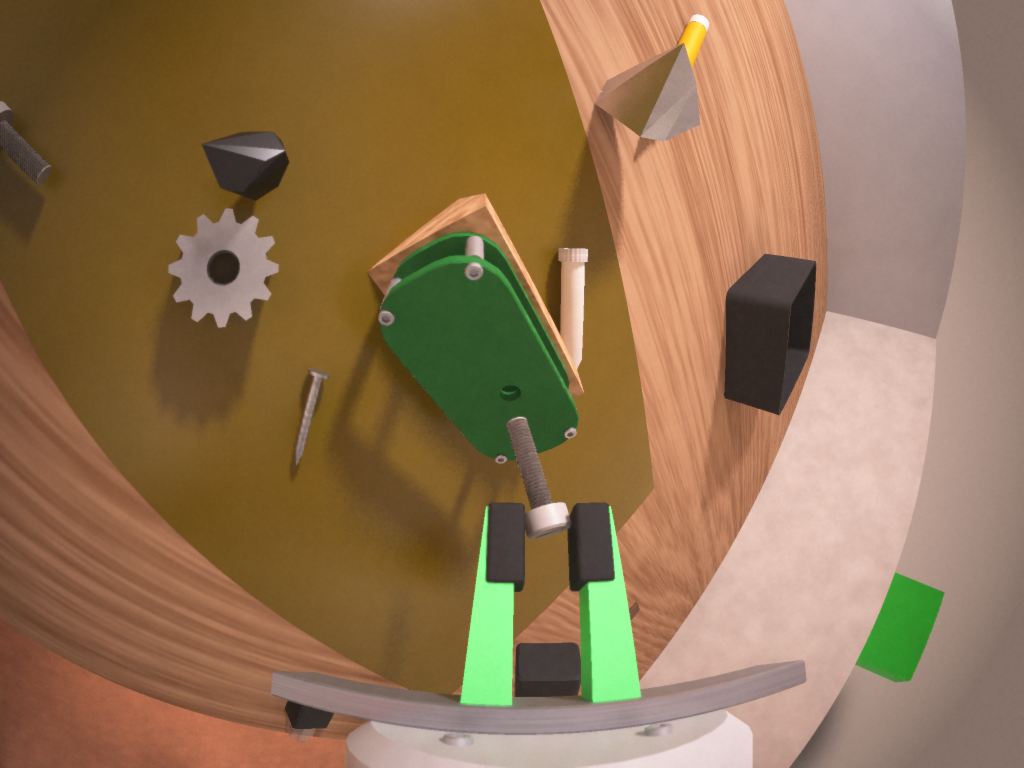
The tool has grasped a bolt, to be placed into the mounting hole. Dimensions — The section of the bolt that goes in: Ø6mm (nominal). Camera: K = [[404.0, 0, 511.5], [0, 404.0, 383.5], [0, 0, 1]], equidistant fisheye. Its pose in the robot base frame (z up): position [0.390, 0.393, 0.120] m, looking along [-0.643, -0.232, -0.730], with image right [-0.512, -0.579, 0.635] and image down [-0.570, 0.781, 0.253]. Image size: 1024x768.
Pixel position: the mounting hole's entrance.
(510, 393)
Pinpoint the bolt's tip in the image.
(516, 422)
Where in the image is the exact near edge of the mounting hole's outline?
(509, 385)
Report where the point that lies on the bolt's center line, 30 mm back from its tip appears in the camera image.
(548, 525)
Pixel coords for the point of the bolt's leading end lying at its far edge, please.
(516, 427)
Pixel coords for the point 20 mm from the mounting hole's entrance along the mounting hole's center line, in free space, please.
(515, 444)
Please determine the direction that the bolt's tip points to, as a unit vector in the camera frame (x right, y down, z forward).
[-0.26, -0.81, 0.53]
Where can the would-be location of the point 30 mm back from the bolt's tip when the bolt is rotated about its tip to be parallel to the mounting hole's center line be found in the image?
(526, 516)
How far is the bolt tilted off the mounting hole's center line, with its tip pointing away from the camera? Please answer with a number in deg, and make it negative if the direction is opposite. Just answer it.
-17
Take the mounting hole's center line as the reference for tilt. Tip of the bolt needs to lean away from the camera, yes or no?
Yes
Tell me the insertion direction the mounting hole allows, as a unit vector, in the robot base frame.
[-0.08, -0.64, -0.76]
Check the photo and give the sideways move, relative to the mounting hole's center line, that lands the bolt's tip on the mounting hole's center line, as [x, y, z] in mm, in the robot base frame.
[0.0, 0.7, -0.6]
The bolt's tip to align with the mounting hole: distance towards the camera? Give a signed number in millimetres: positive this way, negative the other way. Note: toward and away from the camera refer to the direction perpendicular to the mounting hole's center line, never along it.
0
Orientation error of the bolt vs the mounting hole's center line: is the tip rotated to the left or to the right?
left
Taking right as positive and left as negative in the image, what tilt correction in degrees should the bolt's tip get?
10°
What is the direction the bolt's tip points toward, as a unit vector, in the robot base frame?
[0.26, -0.61, -0.75]
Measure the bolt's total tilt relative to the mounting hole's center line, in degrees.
19°
